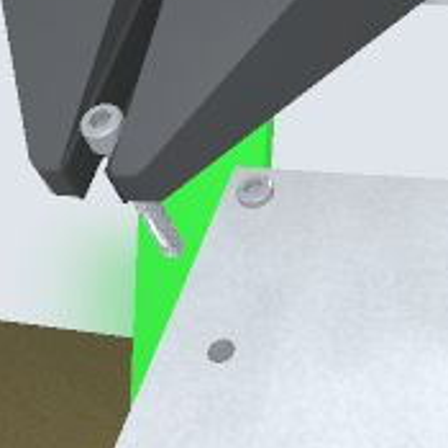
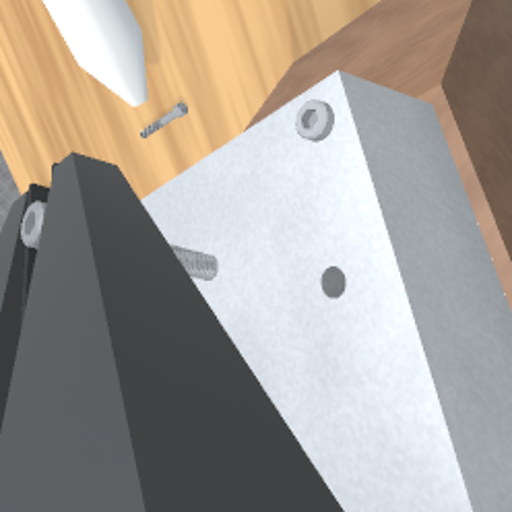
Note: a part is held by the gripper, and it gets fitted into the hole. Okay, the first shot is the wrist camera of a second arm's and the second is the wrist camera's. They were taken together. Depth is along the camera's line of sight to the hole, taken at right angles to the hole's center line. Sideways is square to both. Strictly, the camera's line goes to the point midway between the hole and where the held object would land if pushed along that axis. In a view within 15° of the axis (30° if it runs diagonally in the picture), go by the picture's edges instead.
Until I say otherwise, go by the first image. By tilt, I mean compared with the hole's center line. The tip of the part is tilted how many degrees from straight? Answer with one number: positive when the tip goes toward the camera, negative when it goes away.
-4°
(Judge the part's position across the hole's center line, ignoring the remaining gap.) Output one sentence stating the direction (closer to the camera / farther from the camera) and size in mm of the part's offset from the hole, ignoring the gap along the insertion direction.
The part is 1.1 mm farther from the camera.
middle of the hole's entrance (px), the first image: (221, 350)
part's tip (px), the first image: (173, 248)
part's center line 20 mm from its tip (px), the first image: (111, 139)
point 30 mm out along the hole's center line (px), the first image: (148, 205)
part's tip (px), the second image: (210, 268)
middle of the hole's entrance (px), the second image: (333, 282)
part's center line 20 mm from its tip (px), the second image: (57, 229)
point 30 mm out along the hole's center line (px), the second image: (141, 248)
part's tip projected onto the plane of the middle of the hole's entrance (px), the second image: (338, 290)
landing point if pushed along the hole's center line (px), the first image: (220, 343)
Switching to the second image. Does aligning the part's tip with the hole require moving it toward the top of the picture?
yes
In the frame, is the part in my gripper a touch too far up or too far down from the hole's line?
down
